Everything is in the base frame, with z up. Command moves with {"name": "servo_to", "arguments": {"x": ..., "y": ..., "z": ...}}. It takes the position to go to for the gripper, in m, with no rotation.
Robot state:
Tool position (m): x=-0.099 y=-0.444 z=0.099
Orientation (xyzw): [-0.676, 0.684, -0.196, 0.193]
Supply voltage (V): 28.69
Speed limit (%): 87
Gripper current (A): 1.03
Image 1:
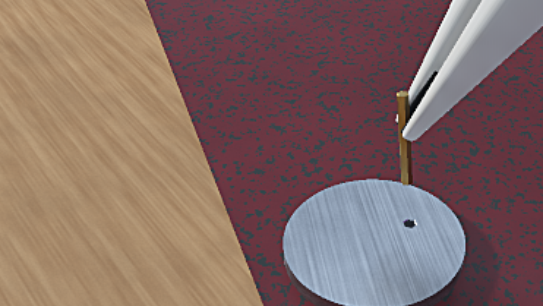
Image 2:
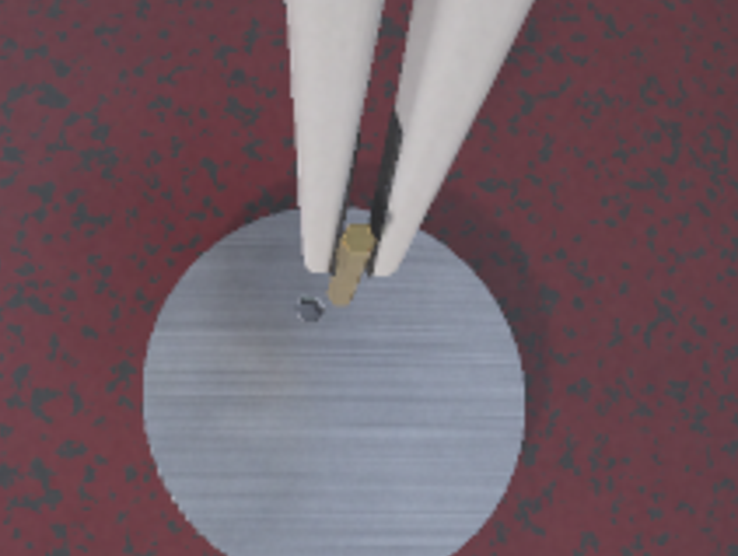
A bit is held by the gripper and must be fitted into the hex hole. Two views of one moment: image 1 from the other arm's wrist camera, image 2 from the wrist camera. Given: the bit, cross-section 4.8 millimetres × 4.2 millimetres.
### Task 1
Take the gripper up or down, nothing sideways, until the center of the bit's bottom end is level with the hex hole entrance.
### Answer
{"name": "servo_to", "arguments": {"x": -0.099, "y": -0.444, "z": 0.074}}
